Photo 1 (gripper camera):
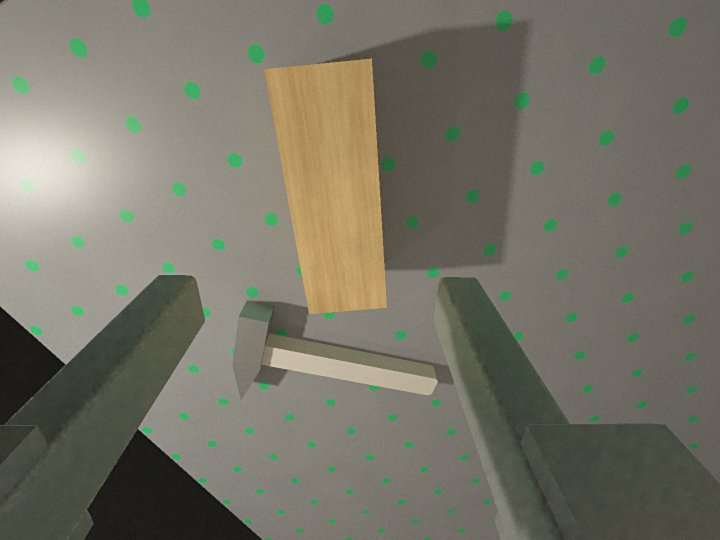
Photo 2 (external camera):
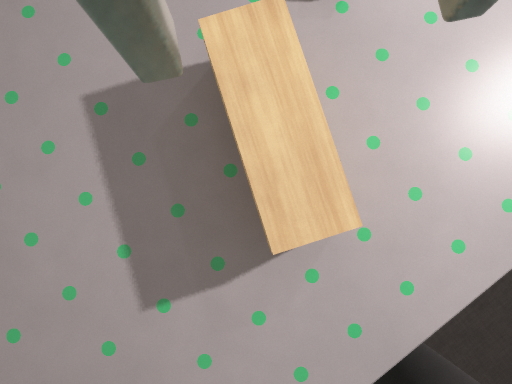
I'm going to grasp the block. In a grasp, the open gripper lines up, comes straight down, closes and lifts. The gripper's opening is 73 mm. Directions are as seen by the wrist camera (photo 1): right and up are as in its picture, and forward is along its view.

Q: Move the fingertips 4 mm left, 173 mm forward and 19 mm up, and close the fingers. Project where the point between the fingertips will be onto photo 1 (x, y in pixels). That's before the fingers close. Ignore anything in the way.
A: (338, 257)

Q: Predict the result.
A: It's held firmly, and lifts cleanly.
